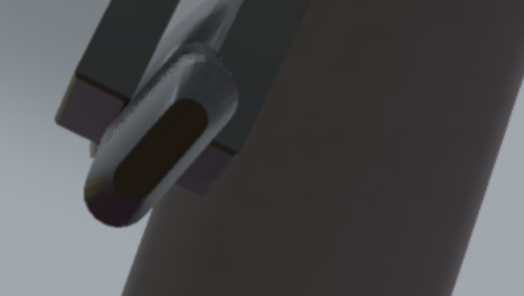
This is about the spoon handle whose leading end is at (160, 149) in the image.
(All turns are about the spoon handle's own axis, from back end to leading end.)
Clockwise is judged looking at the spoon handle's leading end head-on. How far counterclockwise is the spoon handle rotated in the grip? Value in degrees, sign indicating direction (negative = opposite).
-15
